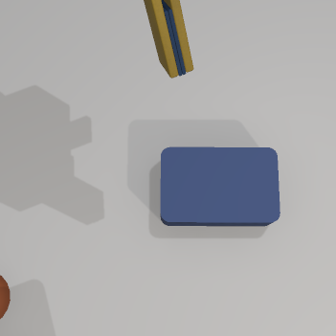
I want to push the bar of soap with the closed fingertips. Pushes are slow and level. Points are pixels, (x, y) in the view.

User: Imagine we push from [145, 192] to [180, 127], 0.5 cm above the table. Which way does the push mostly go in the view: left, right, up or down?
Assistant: up

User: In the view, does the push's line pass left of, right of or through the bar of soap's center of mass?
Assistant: Left of it

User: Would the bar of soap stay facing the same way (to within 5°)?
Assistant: No
